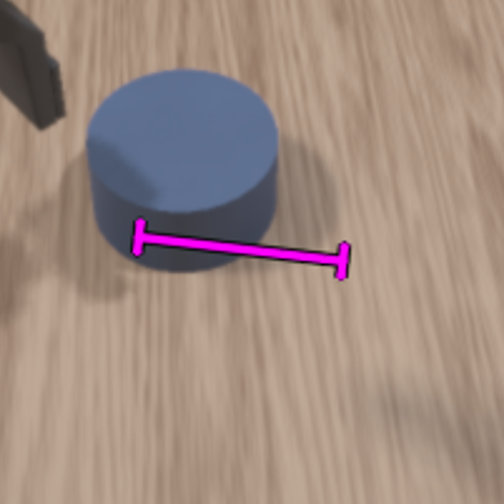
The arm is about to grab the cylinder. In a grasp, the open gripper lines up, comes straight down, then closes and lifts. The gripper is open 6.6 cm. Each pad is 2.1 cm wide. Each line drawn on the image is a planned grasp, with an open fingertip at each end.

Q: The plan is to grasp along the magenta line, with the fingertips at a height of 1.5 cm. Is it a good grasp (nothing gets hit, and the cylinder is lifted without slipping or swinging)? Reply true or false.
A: false
